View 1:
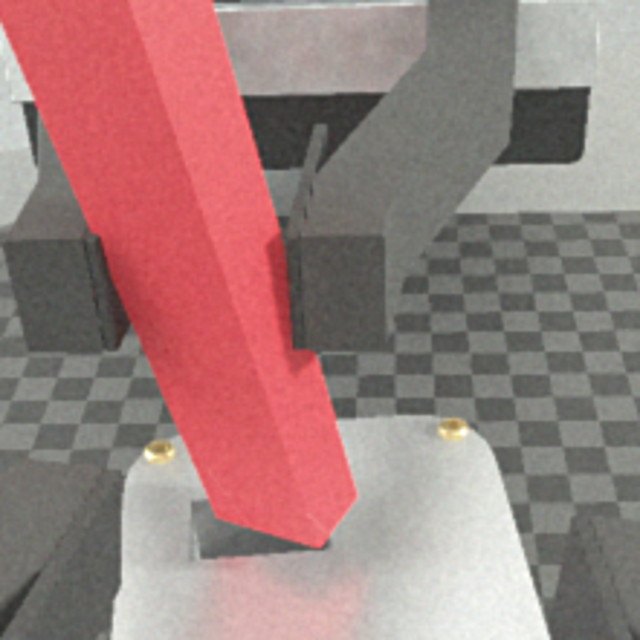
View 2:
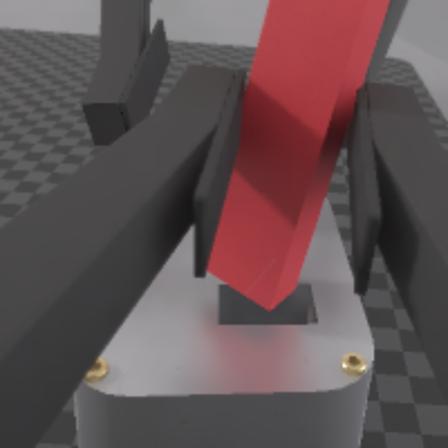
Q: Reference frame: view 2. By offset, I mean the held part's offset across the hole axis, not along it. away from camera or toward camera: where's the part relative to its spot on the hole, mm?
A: away from camera, 1.8 mm
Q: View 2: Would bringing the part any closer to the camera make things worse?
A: No
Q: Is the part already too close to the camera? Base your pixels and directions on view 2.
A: No
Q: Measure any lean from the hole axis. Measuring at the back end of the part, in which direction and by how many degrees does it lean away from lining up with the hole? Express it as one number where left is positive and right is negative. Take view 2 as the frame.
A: -11°
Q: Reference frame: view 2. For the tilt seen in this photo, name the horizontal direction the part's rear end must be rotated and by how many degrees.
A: Left, 11°
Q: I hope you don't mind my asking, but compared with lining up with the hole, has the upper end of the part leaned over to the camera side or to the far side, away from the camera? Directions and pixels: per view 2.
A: Far side
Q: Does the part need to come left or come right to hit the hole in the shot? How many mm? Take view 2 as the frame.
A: Right, 4.4 mm
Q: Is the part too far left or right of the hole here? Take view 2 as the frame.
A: left
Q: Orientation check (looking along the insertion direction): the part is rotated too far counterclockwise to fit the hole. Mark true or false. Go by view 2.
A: False
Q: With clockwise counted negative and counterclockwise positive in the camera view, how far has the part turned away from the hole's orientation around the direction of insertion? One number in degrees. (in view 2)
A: -36°
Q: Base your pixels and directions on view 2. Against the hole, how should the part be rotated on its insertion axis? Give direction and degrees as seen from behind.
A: Anticlockwise 36°
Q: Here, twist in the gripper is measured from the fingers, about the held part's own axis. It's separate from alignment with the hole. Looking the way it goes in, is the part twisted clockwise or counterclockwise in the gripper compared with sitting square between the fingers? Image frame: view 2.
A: It's twisted clockwise in the gripper.
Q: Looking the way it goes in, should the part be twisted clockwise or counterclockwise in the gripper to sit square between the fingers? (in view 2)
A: It should be twisted counterclockwise in the gripper.
